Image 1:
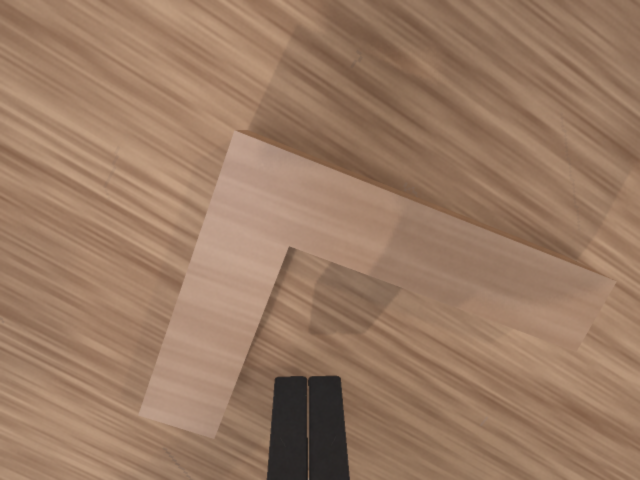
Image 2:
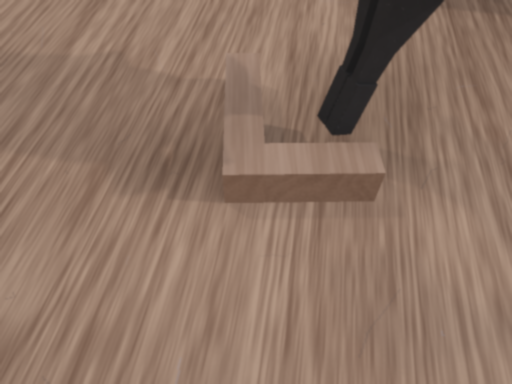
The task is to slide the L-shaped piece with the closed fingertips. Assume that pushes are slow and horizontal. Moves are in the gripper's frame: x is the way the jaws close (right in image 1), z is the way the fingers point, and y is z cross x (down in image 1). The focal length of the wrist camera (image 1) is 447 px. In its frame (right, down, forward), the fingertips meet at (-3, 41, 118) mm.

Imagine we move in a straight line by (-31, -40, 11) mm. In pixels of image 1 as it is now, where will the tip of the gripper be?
(178, 241)

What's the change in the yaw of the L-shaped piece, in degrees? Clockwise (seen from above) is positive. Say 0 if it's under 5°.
36
